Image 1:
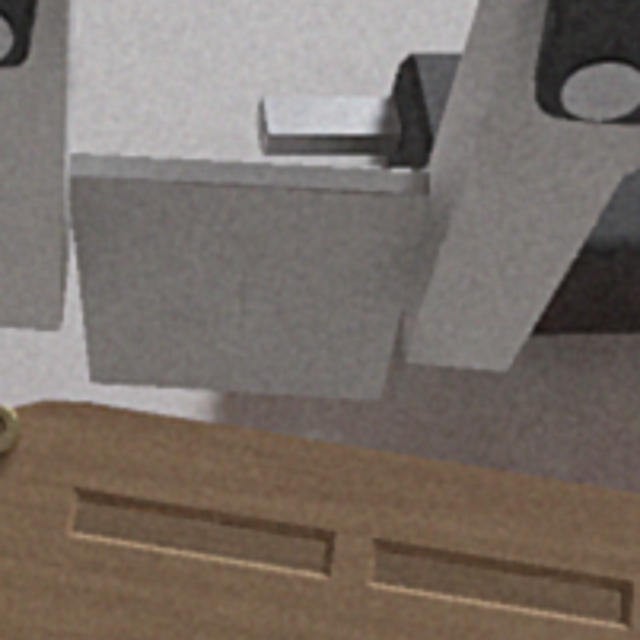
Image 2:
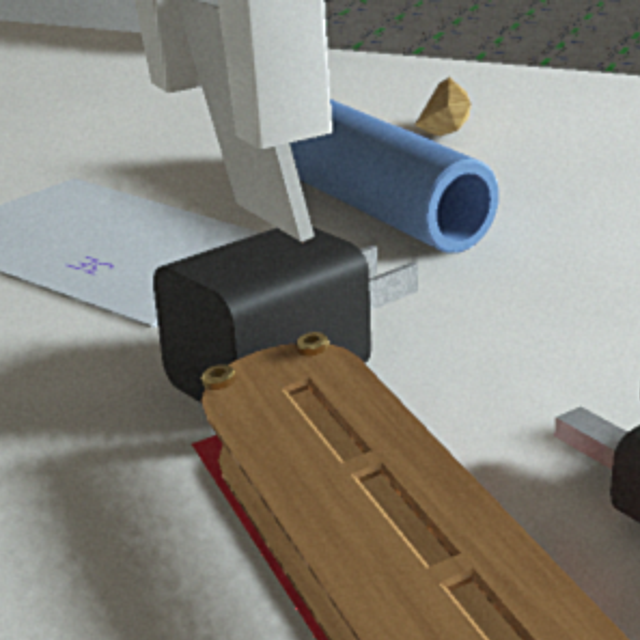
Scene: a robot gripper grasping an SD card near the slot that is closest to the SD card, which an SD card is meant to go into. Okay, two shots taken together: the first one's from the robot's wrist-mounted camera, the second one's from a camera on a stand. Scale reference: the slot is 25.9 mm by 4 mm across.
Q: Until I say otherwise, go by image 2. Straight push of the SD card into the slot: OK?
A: No. Swing the SD card's back end 3° right and 3° toward the camera, pivoting on its leading end. Roll it 5° clockwise, as seen from its back end. Shift the SD card 1.0 mm right. Then guide it straight in.
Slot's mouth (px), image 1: (201, 533)
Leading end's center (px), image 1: (235, 381)
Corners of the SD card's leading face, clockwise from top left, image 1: (92, 362), (380, 378), (379, 401), (90, 384)
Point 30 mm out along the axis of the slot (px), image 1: (231, 402)
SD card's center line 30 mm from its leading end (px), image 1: (247, 189)
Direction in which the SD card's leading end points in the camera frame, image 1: [0.01, 0.35, 0.94]
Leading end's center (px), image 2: (274, 220)
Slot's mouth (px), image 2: (324, 418)
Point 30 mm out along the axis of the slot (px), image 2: (288, 254)
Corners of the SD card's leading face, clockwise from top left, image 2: (237, 204), (249, 200), (314, 237), (301, 242)
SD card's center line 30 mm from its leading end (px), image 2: (215, 15)
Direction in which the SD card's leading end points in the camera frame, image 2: [0.20, 0.81, 0.55]
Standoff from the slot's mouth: 35.8 mm
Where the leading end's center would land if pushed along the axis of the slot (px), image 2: (318, 419)
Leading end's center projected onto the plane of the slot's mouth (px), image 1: (197, 541)
